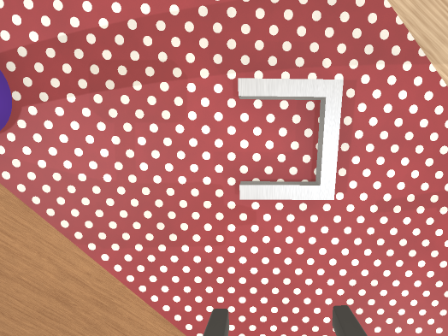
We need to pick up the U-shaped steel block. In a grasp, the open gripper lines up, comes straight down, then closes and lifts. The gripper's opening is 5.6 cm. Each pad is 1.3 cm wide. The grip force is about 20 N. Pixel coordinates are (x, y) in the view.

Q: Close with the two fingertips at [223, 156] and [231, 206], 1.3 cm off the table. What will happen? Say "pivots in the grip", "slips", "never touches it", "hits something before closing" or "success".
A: never touches it
